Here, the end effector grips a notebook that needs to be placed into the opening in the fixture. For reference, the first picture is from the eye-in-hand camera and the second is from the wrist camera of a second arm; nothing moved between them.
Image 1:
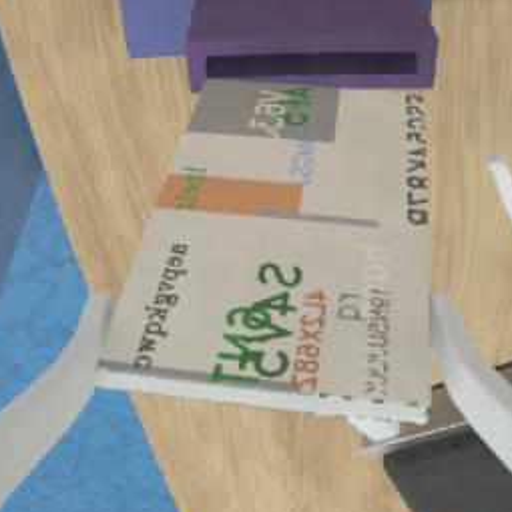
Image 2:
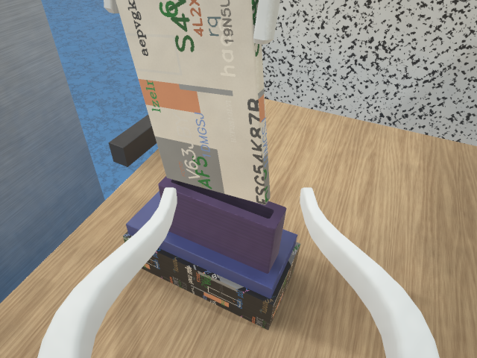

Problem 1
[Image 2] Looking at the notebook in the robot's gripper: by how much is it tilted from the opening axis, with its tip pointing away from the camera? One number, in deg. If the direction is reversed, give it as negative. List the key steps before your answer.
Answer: Tip at [215, 187]
50 mm back along its center line: [202, 117]
If it were straight, that would be at [214, 120]
The difference has a component of 3.3 px farther from the camera
At about 0.96 px/mm, that's 3.3 / 0.96 = 3.4 mm
Its back end leans asin(3.4 / 50) = 4° that way, so its tip points closer to the camera
=> -4
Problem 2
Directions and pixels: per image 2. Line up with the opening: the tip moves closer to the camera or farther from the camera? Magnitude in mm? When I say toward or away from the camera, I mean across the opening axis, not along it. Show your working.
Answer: Image 2: tip at [215, 187], opening at [220, 195]
Image 1: tip at [313, 95], opening at [312, 64]
Let g be the gap along the axis, d the offset away from image 2's camera, and s the offset to the right in image 2
s ≈ -3.2 mm
In image 2 it looks 5.4 mm out along the axis: 0.72 g + 0.7 d + 0.01 s = 5.4
In image 1 it looks 10.8 mm out along the axis: 0.48 g - 0.8 d - 0.35 s = 10.8
Solving: g = 12.2 mm, d = -4.8 mm
=> Farther, 4.8 mm
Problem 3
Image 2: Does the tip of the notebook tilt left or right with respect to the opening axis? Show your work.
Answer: Tip at [215, 187]
50 mm back along its center line: [202, 117]
If it were straight, that would be at [214, 120]
The difference has a component of 11.6 px left
At about 1.82 px/mm, that's 11.6 / 1.82 = 6.4 mm
Its back end leans asin(6.4 / 50) = 7° that way, so its tip points right
=> Right
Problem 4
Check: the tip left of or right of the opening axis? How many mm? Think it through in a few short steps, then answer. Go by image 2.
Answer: Tip at [215, 187], opening at [220, 195]
Gap along the axis ≈ 12.1 mm
Pushed straight in, it lands at [215, 200]
Its miss has a component of 4.8 px left
Scale that way ≈ 1.49 px/mm
Offset = 4.8 / 1.49 = 3.2 mm
=> Left, 3.2 mm
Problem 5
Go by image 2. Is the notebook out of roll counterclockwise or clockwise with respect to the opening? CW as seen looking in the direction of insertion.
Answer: Clockwise
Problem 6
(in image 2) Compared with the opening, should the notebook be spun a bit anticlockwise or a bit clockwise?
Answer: anticlockwise
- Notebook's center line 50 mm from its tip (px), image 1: [297, 184]
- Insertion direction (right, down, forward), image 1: [-0.01, -0.70, 0.71]
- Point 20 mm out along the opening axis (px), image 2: [220, 172]
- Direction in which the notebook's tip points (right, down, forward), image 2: [0.10, 0.79, 0.61]
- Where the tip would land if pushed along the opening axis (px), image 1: [311, 78]
